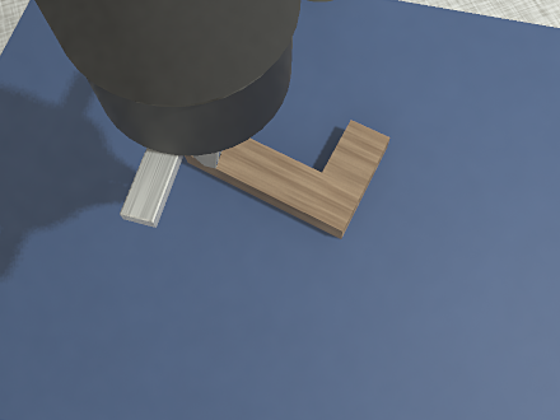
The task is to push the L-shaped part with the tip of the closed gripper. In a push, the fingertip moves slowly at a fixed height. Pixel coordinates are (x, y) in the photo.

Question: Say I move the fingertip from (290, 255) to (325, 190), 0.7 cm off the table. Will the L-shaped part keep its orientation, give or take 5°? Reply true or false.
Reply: false

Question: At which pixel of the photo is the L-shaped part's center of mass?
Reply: (295, 172)
